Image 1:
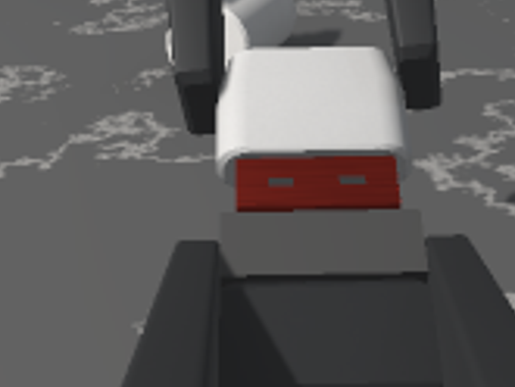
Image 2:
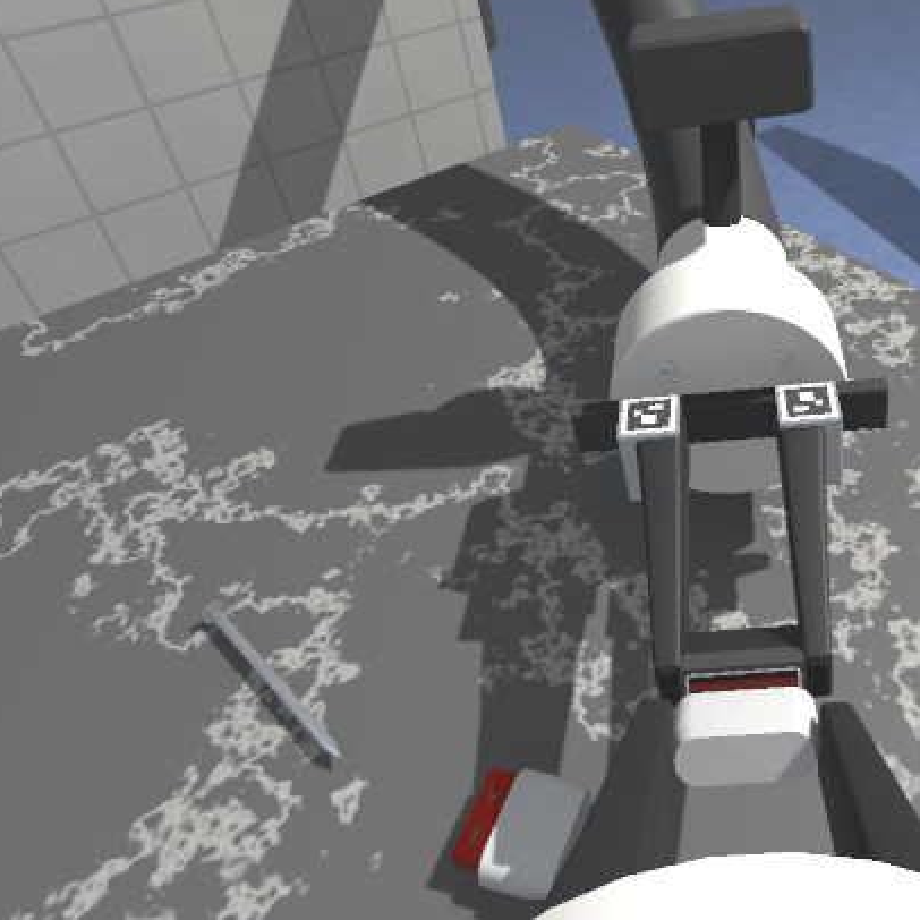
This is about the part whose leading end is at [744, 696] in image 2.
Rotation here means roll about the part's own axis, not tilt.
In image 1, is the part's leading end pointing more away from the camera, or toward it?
toward

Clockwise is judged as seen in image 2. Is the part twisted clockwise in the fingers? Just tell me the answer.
no

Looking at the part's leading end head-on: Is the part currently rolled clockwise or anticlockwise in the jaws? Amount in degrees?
6° clockwise
